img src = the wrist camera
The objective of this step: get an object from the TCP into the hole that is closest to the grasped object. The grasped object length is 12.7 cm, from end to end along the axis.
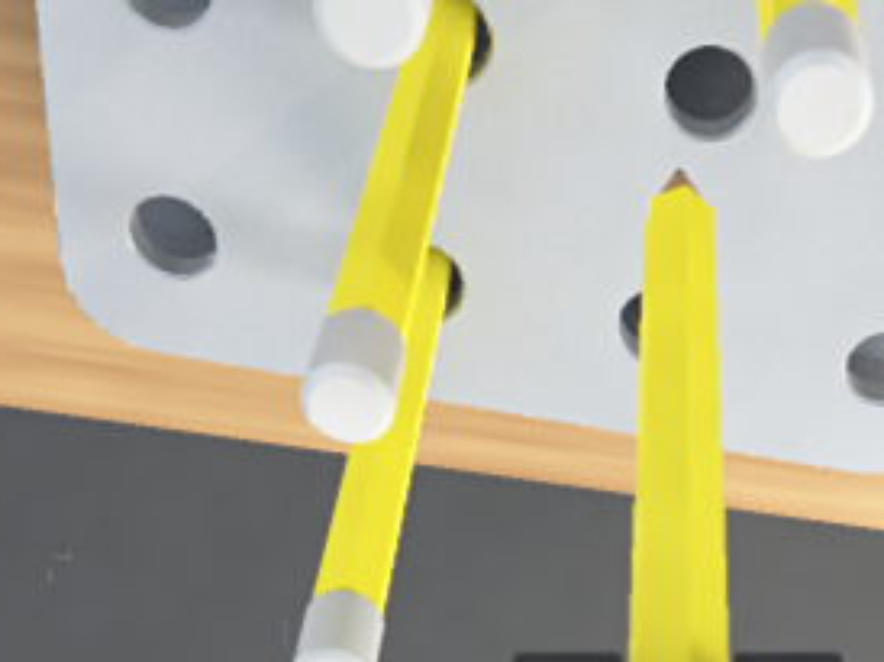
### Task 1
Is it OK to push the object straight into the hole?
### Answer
Not yet. Move the object 4 mm right. Then push it straight in.
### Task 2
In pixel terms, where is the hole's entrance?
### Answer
(709, 93)
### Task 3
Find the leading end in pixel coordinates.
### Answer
(679, 172)
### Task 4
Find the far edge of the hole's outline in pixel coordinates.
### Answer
(709, 138)
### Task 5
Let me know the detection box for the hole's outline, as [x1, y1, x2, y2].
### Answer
[663, 47, 754, 138]
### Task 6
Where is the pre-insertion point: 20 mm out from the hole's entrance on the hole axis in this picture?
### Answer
(711, 154)
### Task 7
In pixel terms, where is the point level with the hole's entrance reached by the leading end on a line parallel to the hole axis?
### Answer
(679, 87)
